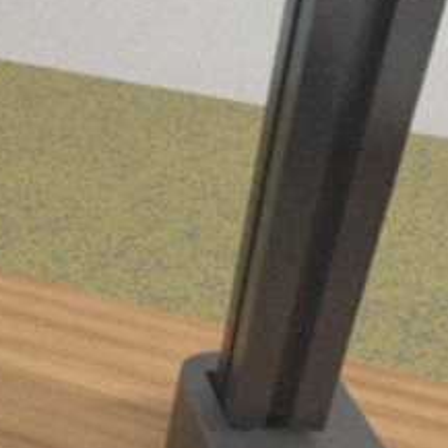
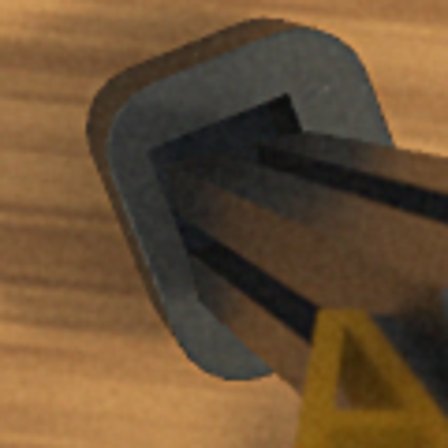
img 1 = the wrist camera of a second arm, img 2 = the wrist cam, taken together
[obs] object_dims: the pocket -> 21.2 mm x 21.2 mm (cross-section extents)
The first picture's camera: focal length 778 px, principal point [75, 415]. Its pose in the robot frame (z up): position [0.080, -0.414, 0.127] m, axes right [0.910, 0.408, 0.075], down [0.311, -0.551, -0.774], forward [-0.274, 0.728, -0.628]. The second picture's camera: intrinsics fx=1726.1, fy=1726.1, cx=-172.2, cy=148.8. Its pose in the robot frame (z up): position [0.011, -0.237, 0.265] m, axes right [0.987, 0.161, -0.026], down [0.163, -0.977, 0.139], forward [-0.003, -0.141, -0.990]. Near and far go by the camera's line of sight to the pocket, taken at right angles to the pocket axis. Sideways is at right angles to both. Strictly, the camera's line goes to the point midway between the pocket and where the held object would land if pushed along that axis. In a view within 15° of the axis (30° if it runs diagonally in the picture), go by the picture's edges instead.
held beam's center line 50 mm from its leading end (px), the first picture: [320, 174]
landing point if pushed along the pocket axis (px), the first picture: [265, 407]
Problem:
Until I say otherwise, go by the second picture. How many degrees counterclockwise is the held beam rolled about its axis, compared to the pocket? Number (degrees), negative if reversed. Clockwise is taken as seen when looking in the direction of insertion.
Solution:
-9
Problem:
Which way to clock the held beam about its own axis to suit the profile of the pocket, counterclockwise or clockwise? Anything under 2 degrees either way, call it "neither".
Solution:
counterclockwise
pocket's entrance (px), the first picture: [261, 397]
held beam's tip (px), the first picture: [267, 403]
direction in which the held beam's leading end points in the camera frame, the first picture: [-0.06, 0.83, 0.55]
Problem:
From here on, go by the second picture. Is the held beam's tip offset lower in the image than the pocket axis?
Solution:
yes
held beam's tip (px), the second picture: [253, 216]
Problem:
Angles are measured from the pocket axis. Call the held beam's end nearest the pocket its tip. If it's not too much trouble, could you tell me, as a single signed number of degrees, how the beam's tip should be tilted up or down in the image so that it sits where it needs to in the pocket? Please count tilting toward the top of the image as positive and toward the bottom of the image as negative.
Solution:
+5°
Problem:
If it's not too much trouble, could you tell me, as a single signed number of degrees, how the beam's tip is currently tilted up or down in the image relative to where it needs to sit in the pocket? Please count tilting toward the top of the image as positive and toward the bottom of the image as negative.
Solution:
-5°
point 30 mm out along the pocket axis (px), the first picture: [295, 279]
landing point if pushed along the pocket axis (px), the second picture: [251, 214]
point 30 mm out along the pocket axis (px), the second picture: [295, 230]
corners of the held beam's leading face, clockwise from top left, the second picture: [166, 163], [307, 130], [339, 269], [199, 301]
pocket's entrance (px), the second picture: [243, 190]
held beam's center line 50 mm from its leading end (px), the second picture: [333, 256]
